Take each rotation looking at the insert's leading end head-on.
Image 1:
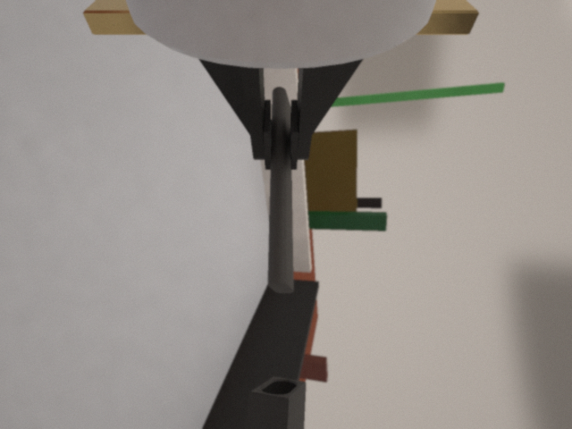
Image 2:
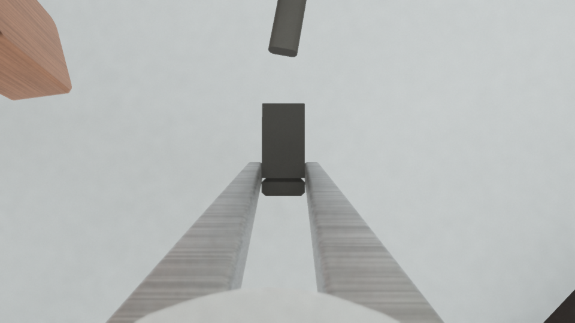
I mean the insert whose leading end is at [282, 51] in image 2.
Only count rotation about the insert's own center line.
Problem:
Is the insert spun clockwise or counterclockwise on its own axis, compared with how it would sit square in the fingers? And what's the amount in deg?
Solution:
Counterclockwise, 15°
